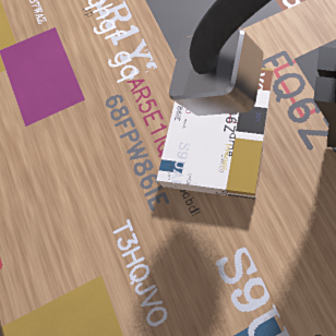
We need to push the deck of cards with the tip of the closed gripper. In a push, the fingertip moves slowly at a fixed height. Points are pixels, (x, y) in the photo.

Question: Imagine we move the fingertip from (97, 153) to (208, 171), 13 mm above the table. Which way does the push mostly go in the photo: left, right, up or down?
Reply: right

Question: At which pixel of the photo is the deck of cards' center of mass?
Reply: (219, 126)

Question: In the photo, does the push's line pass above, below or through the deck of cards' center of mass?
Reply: Below it

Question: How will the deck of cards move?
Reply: It slides, and turns counterclockwise by about 30° (seen from above).
